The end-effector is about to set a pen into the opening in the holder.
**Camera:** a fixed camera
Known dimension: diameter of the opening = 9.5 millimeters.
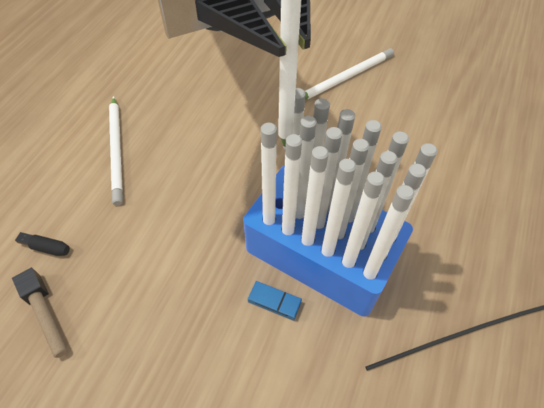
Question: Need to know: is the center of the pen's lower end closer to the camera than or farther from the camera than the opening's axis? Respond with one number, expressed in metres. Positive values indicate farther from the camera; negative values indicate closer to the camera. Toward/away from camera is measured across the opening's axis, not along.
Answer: 0.0002
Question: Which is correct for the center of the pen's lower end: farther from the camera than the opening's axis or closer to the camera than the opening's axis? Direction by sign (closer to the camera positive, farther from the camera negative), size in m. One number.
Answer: -0.0002
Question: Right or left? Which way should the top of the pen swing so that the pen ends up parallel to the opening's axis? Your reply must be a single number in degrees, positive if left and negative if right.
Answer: 0
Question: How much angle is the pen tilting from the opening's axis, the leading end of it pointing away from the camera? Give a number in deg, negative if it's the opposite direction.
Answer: 0
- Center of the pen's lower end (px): (284,148)
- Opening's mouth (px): (280,203)
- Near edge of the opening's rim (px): (280,208)
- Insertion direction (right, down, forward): [0.00, 0.54, 0.84]
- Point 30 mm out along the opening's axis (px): (281,179)
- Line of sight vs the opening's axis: 33°
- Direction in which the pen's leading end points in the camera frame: [0.00, 0.54, 0.84]
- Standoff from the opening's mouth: 0.0622 m
